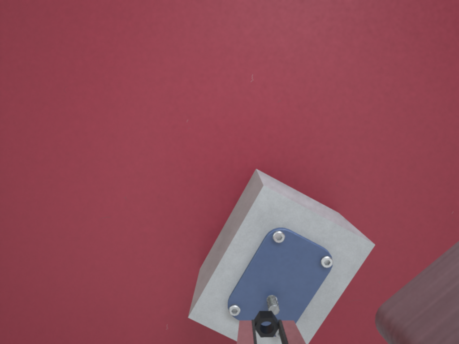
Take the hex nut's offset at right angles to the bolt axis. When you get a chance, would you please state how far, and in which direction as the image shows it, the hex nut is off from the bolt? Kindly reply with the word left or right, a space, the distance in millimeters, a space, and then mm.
left 4.9 mm
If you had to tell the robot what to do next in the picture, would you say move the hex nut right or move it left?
I'd say move it right.
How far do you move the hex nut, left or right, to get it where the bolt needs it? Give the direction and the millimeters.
4.9 mm right
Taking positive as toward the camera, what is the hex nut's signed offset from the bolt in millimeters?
+9.3 mm
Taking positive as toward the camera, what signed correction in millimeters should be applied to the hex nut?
-9.3 mm
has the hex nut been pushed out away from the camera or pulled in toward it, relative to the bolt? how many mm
pulled in toward the camera, 9.3 mm
